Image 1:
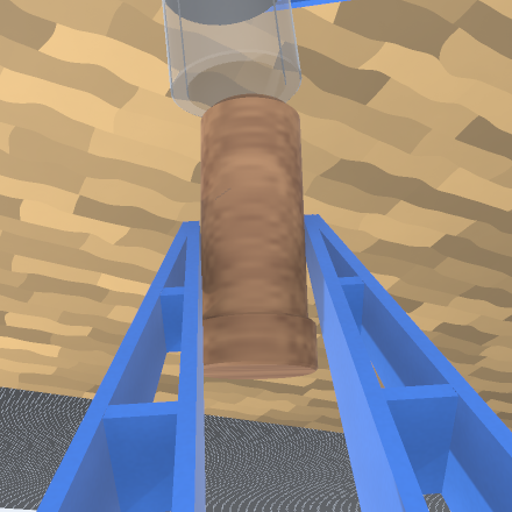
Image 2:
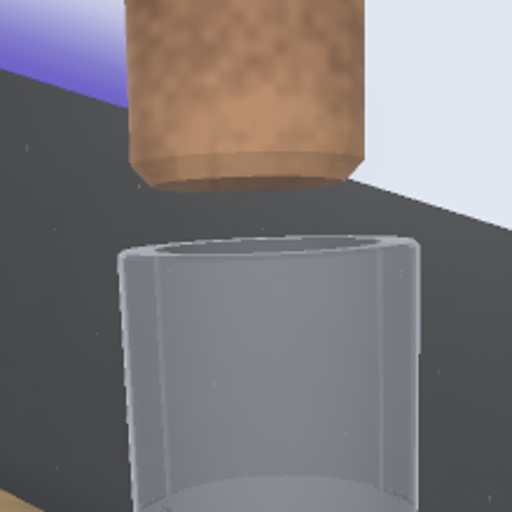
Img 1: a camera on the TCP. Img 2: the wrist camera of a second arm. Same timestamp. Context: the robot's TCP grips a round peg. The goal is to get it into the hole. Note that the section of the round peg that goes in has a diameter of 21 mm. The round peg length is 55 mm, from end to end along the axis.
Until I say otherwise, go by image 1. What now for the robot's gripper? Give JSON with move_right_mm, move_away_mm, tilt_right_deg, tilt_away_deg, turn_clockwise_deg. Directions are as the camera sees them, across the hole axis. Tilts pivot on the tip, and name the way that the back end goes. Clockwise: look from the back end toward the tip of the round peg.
{"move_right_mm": -2.2, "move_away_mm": -1.7, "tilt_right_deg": 5, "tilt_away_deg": 1, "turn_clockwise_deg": 0}
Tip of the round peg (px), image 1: x=250, y=114
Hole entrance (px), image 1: x=236, y=89
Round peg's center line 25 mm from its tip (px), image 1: x=252, y=225
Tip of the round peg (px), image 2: x=247, y=184
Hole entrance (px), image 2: x=267, y=245
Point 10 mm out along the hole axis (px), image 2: x=264, y=132
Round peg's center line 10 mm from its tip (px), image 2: x=245, y=67
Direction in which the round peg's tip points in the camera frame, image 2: [0.02, 0.97, 0.22]
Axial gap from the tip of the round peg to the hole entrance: 6 mm
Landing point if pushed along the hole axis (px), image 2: x=249, y=247
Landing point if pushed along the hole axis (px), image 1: x=247, y=91
